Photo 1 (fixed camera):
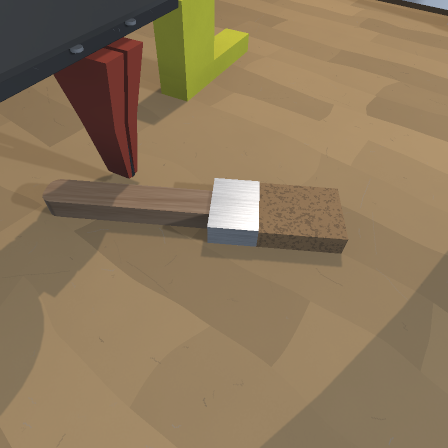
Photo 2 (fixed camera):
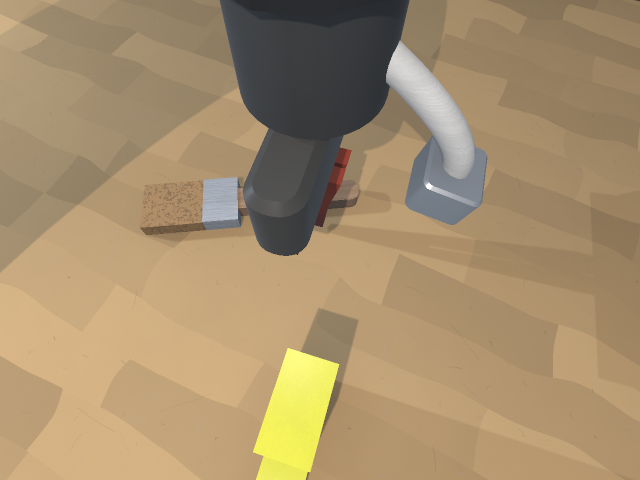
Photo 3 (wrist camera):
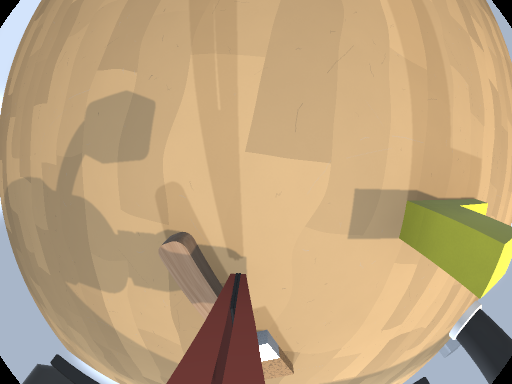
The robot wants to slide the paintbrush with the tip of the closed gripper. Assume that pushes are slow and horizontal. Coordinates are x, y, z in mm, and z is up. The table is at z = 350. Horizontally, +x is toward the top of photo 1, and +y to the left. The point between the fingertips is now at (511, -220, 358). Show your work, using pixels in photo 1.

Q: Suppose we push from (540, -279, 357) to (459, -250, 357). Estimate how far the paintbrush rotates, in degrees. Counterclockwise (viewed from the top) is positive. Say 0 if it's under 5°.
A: Center of mass: (213, 209)
Path: (220, 147) to (161, 242)
Looking along the push, its line passes 16 mm right of the center of mass.
Pushing on the right turns it counterclockwise.
Answer: 30
